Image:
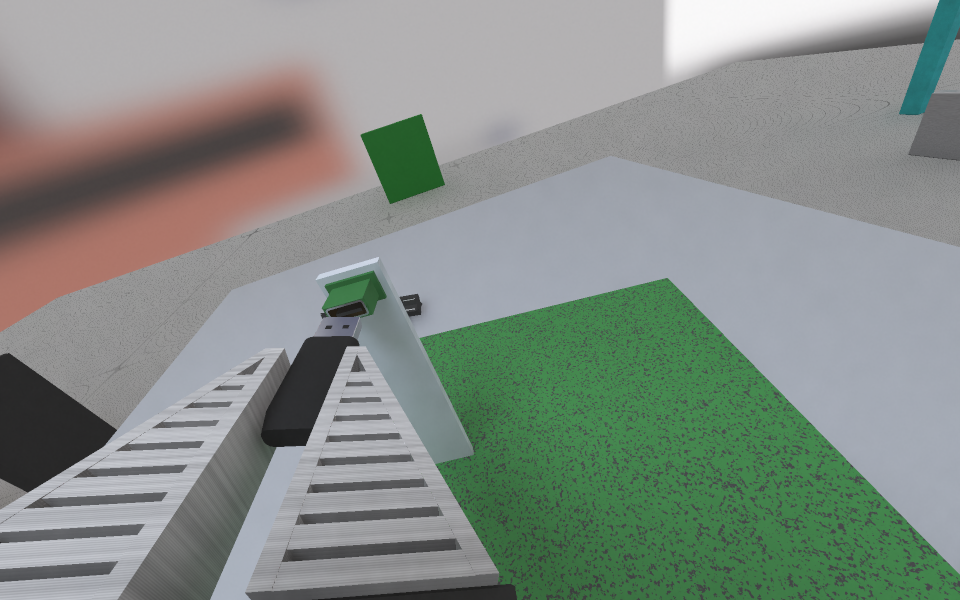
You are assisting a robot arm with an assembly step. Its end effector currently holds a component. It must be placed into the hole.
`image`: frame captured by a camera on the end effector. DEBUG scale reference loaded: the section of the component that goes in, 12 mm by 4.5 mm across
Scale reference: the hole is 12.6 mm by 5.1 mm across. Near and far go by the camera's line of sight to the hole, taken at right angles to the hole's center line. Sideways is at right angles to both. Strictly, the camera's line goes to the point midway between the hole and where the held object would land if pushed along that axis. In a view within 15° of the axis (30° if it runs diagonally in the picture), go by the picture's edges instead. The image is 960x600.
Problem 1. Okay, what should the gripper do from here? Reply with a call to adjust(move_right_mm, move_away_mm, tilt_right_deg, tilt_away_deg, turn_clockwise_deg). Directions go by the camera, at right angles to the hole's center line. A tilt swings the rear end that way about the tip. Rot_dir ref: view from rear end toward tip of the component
adjust(0.0, 0.0, 0, 0, -18)

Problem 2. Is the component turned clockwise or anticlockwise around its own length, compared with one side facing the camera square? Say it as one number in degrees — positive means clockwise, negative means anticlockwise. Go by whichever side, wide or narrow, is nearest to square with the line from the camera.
-27

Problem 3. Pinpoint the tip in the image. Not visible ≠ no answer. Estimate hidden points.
x=343, y=322

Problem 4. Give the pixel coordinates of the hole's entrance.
x=347, y=311

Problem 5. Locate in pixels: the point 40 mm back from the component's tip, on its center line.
x=300, y=421

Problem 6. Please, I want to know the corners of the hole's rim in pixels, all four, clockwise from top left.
x=327, y=310, x=360, y=301, x=367, y=312, x=334, y=322

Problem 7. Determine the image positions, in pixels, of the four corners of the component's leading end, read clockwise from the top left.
x=323, y=316, x=360, y=316, x=362, y=327, x=326, y=327

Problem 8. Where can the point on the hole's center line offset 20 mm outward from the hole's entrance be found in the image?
x=331, y=349

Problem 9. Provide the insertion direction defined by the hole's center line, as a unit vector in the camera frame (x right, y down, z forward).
[-0.08, -0.54, 0.84]

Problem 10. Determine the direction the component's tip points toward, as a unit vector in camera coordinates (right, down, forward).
[-0.08, -0.54, 0.84]

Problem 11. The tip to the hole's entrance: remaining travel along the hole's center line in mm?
6 mm

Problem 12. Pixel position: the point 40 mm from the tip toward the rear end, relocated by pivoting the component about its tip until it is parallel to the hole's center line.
x=300, y=421

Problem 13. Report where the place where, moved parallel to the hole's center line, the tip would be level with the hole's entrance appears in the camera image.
x=347, y=311

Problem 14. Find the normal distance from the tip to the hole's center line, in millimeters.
0 mm
